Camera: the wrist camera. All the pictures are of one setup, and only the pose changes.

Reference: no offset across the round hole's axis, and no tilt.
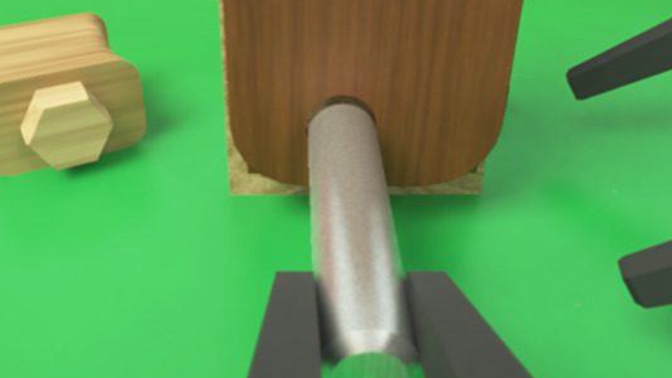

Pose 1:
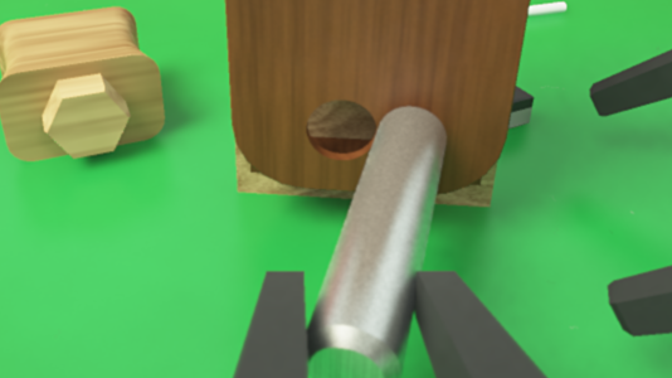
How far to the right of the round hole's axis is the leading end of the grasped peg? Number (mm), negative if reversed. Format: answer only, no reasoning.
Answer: 15.7
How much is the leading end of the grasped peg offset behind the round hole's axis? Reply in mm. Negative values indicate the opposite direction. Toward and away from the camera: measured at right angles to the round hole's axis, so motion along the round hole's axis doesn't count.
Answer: -0.4
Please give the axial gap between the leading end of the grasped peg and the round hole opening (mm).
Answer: 1.1
